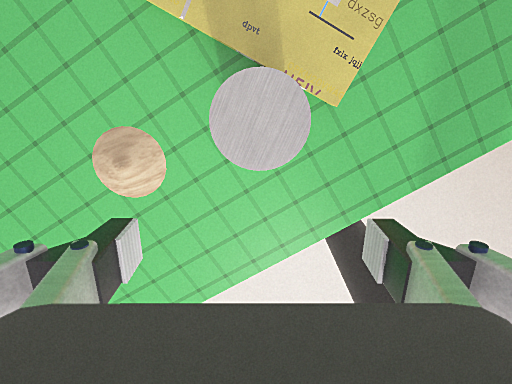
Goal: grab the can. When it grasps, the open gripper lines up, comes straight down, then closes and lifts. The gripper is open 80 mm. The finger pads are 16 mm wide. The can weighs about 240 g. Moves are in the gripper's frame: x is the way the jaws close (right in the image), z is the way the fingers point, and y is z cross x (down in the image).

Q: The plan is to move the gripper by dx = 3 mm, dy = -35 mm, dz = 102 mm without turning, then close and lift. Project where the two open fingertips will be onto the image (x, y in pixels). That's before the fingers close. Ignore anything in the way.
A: (194, 111) and (321, 112)

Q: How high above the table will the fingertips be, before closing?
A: 97 mm

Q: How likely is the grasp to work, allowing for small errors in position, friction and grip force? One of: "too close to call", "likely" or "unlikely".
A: likely

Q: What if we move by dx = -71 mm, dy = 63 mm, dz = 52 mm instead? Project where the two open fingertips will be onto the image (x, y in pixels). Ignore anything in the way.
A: (60, 292) and (198, 292)

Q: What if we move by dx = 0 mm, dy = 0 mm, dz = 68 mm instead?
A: (181, 181) and (323, 181)

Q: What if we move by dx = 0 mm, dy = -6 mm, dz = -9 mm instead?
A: (128, 235) and (375, 236)

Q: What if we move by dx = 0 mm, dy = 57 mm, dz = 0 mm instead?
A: (156, 359) and (347, 358)

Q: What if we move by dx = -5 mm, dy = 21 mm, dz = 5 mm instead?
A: (138, 280) and (341, 280)

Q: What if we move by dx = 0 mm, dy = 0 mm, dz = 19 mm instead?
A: (156, 216) and (349, 217)

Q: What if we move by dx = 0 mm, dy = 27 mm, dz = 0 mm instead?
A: (149, 301) and (355, 301)

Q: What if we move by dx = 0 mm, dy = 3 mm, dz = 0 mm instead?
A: (141, 244) and (363, 244)
